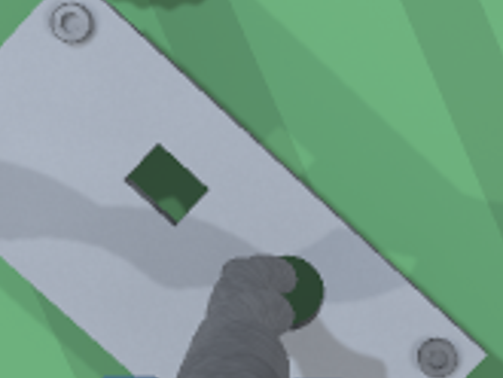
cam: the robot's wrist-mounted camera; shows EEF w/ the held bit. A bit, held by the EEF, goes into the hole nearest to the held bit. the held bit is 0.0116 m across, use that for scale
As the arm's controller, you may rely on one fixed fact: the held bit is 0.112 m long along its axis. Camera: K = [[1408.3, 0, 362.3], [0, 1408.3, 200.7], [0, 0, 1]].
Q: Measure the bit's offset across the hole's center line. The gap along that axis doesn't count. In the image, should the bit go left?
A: No
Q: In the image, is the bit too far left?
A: Yes
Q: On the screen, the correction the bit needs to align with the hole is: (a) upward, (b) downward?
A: (b) downward
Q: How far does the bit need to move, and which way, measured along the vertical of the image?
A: 2.7 mm toward the bottom
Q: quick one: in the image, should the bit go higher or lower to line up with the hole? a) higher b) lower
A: b
